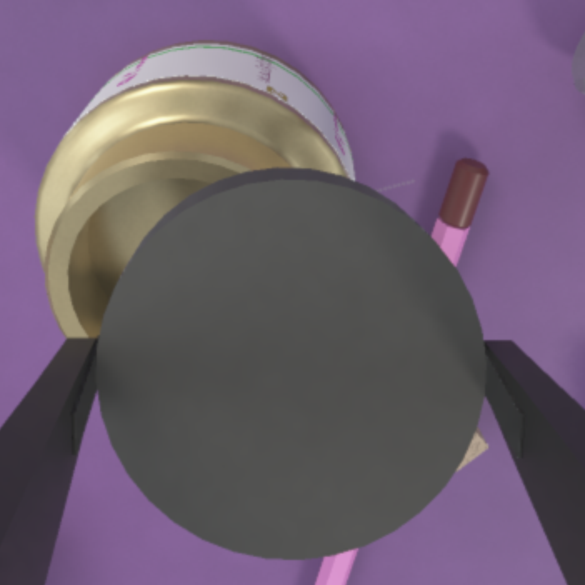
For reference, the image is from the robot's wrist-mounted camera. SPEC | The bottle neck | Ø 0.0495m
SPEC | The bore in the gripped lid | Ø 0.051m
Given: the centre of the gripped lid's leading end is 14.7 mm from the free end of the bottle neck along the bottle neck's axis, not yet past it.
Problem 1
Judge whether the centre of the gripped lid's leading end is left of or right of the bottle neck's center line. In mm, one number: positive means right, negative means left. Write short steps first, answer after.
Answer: Leading end at (286, 342), bottle neck at (182, 286)
Gap along the axis ≈ 14.7 mm
Pushed straight on, it lands at (288, 296)
Its miss has a component of 106.0 px right
Scale that way ≈ 5.78 px/mm
Offset = 106.0 / 5.78 = 18.3 mm
Final answer: 18.3
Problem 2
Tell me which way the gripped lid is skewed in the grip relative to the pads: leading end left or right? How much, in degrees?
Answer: 0°
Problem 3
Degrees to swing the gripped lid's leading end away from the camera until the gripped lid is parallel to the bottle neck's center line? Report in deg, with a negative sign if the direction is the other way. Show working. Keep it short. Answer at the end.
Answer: If it were straight, the gripped lid would be seen about 32° from end-on
It's seen about 19° from end-on
Its tail end leans 32 - 19 = 13° towards the camera, so its leading end points away from the camera
Final answer: -13
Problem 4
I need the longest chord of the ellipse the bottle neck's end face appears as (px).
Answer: 272
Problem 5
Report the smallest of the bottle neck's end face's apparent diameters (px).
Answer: 240
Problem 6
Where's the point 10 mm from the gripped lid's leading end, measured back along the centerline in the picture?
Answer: (289, 365)
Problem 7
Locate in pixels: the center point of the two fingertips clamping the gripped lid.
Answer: (288, 354)
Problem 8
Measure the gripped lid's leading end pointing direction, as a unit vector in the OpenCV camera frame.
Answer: [0.01, -0.08, 1.00]
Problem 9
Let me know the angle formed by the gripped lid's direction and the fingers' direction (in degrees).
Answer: 7
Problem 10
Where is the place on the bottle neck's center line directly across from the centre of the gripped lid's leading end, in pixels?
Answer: (170, 331)
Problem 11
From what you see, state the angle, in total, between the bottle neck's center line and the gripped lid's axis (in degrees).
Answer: 14
